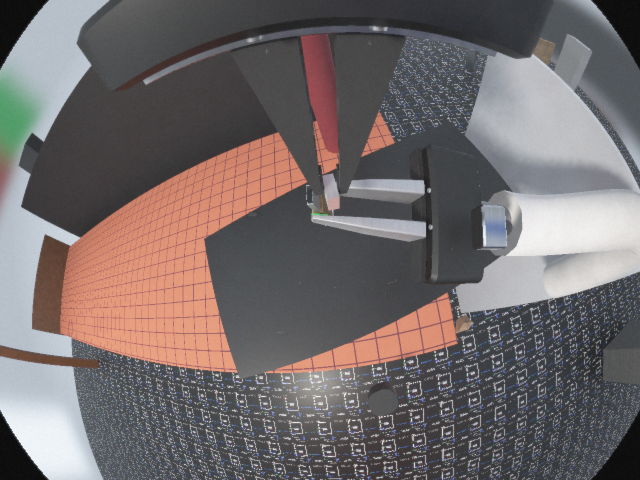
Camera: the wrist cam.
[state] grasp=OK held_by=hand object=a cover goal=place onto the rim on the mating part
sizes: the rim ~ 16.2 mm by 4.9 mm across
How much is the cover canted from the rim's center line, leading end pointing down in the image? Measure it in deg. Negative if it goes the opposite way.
15

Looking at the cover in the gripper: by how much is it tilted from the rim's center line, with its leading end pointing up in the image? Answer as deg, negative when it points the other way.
-15

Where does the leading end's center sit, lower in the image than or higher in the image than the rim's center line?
lower

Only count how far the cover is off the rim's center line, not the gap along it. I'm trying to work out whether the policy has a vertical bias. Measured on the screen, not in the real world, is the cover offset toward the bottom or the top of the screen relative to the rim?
Bottom

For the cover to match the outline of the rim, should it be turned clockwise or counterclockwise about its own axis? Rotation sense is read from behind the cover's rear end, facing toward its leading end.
clockwise

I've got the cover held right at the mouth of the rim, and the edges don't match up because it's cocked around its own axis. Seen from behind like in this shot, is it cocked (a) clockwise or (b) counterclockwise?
b

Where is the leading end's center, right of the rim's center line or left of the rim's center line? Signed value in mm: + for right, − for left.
17.5

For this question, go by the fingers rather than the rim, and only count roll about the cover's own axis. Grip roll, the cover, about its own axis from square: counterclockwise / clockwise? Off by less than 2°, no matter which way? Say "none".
counterclockwise

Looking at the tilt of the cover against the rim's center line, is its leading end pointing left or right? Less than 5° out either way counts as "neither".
left
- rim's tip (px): (309, 194)
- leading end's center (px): (331, 198)
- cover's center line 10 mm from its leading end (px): (330, 191)
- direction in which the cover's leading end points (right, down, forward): [0.08, 0.34, 0.94]
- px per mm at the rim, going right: 1.3
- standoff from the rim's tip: 4.3 mm
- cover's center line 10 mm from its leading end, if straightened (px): (328, 194)
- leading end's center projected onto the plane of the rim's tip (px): (332, 199)
